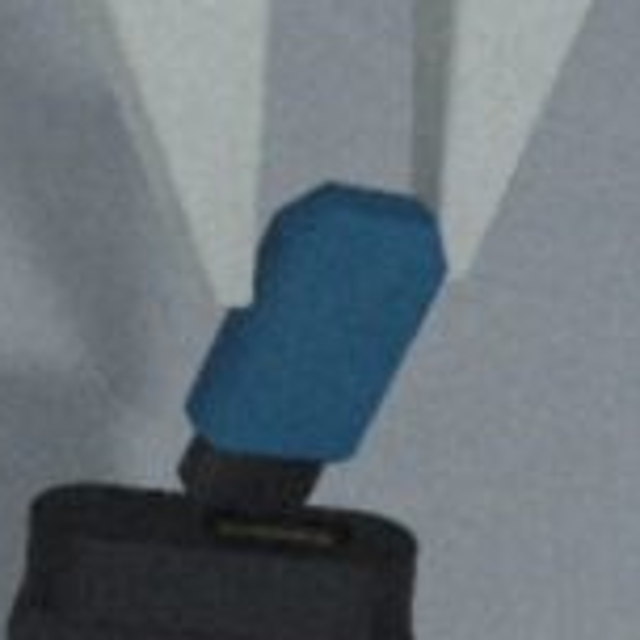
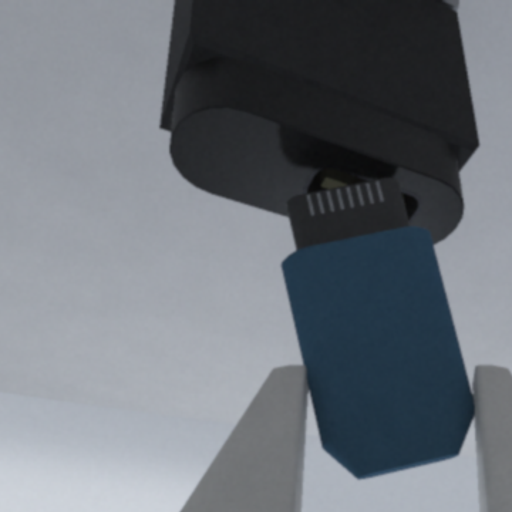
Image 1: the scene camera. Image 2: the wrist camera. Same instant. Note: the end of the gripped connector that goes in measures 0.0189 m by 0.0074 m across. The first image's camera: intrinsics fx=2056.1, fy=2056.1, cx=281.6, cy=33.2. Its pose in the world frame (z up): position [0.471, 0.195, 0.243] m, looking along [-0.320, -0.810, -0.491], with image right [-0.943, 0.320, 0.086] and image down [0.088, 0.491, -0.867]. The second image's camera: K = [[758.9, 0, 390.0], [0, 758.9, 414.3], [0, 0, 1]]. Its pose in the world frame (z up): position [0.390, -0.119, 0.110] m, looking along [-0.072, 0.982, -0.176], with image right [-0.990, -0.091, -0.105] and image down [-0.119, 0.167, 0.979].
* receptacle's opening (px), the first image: (277, 526)
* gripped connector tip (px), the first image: (240, 488)
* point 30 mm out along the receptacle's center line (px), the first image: (299, 309)
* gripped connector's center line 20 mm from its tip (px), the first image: (299, 369)
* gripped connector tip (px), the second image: (342, 196)
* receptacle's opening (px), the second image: (363, 198)
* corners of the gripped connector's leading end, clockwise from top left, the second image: (284, 197), (399, 174), (396, 195), (288, 216)
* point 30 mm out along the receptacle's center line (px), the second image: (372, 341)
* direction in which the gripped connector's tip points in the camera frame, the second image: [-0.23, -0.96, 0.16]
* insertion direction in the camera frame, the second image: [-0.06, -0.88, 0.48]
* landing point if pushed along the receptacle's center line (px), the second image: (341, 179)
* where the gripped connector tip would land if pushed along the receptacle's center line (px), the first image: (238, 515)
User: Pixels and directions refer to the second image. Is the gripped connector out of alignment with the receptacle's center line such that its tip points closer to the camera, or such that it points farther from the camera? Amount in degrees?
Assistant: 19° closer
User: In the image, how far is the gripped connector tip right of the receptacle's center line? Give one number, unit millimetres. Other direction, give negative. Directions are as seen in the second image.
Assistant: -4
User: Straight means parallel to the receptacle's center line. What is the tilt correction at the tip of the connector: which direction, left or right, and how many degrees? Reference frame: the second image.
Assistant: Right, 10°
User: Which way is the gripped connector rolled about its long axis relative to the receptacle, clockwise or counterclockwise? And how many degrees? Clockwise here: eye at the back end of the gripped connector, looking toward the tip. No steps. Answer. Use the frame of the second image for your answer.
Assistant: 28° counterclockwise
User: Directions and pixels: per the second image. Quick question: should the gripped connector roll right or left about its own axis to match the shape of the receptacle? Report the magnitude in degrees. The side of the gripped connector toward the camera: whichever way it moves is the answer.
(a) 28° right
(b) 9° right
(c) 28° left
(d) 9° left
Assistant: a
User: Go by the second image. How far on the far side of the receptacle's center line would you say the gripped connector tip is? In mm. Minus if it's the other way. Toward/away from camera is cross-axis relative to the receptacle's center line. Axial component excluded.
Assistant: -5
